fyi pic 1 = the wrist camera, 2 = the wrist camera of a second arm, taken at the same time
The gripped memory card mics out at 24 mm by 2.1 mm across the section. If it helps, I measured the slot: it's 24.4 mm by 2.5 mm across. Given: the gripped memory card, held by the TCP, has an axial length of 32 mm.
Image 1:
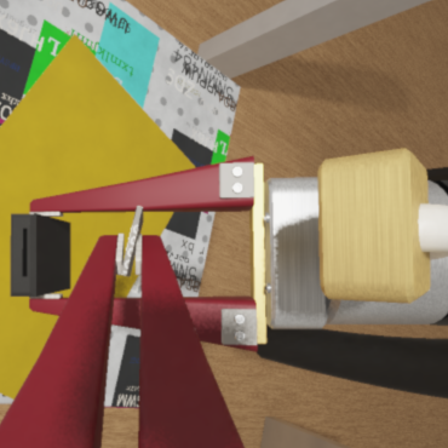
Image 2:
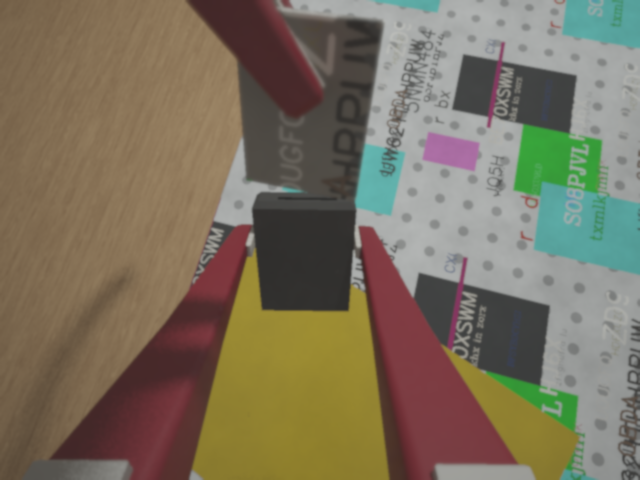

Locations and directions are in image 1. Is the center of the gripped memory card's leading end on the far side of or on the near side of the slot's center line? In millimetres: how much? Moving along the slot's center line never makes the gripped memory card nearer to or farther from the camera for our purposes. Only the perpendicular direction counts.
near side, 61 mm
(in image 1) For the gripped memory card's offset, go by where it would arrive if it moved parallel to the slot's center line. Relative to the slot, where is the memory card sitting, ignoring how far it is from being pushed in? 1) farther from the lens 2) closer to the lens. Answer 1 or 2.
2
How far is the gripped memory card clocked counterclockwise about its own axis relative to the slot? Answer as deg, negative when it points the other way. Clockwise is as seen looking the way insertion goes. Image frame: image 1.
-13.4
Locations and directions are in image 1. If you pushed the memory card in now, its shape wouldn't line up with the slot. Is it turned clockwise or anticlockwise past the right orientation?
It's turned clockwise past it.
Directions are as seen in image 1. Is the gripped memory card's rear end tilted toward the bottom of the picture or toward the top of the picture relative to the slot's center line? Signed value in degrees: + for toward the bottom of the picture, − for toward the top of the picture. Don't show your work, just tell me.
-3.8
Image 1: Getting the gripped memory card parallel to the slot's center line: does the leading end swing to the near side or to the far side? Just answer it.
near side
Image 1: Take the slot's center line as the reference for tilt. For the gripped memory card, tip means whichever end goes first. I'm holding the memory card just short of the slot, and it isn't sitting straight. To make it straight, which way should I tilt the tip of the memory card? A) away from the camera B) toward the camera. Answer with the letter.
B
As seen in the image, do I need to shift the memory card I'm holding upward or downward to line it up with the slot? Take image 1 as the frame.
downward
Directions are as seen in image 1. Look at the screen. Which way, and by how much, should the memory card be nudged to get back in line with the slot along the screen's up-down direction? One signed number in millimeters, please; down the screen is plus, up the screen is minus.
+5 mm
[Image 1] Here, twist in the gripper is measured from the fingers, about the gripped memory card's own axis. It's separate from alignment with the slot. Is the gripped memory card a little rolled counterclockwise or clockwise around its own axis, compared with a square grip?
clockwise
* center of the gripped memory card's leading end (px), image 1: (134, 248)
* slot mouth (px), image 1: (25, 252)
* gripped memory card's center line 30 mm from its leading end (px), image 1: (131, 241)
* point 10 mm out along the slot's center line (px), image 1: (16, 252)
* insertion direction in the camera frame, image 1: [0.11, 0.04, 0.99]
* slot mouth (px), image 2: (307, 198)
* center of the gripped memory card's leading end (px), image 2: (300, 188)
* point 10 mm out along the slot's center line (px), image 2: (307, 175)
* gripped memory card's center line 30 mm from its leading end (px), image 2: (307, 26)
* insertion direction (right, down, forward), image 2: [-0.01, 0.85, 0.53]
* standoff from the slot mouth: 31 mm
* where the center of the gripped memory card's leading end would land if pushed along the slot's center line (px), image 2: (302, 299)
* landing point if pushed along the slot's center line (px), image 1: (145, 249)
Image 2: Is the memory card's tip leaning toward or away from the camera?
It's leaning away from the camera.
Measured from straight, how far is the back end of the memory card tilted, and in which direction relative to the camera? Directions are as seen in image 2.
8.2°, toward the camera
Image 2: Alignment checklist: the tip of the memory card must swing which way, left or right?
right
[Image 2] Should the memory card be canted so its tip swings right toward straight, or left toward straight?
Right
